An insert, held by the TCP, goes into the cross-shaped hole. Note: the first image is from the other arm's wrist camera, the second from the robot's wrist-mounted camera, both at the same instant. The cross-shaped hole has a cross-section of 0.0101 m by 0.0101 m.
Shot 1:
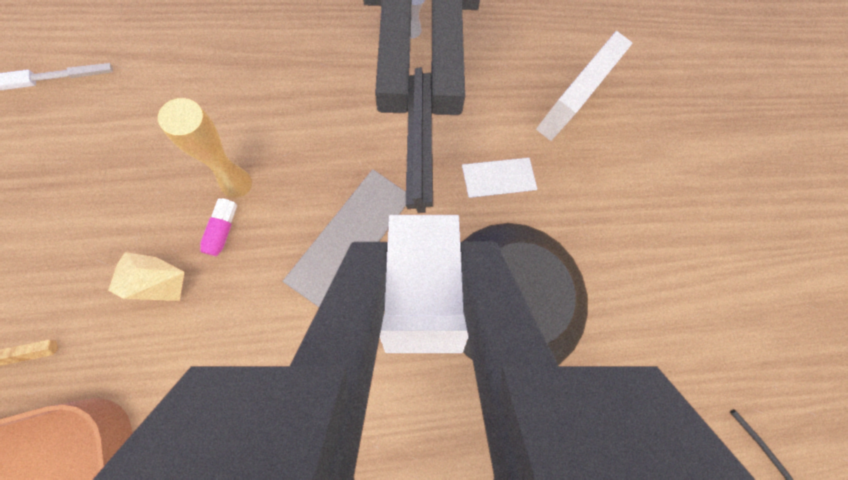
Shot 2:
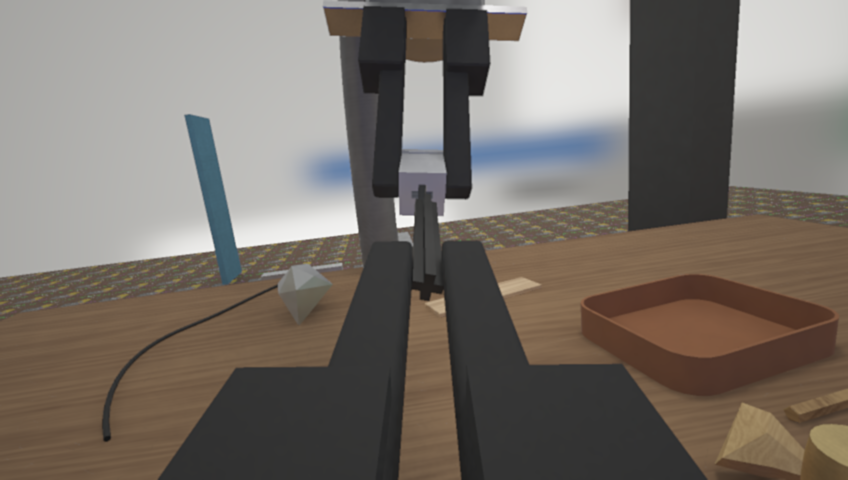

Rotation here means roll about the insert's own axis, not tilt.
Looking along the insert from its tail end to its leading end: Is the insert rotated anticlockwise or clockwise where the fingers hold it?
clockwise
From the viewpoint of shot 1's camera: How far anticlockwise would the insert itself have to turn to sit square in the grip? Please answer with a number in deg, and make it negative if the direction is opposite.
-12
